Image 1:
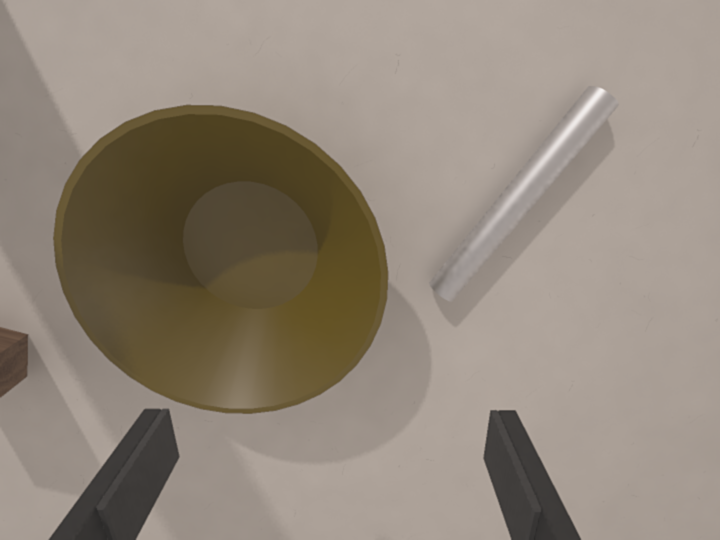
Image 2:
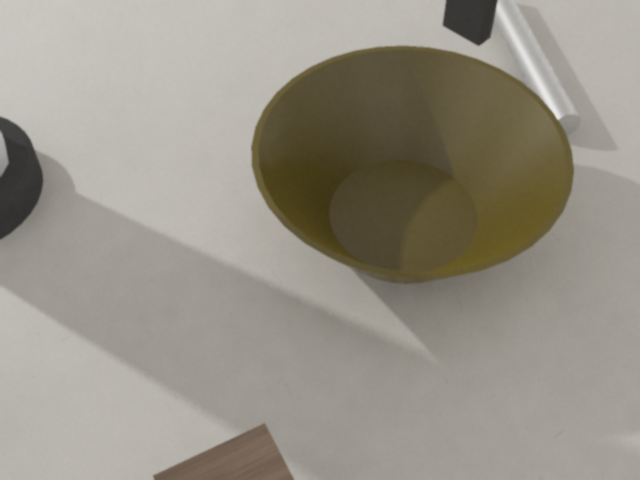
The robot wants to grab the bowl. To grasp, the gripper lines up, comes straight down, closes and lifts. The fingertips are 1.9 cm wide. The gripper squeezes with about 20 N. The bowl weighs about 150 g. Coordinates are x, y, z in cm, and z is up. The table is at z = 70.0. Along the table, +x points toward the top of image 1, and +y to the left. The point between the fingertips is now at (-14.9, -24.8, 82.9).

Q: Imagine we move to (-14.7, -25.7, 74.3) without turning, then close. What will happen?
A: It swings in the fingers, since they grip too far from its center of mass.

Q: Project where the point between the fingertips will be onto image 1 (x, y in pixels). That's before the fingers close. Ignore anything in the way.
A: (361, 302)

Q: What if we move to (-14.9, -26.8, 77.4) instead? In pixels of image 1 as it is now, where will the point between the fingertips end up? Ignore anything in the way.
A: (385, 339)

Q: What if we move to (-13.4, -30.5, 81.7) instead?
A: (511, 370)
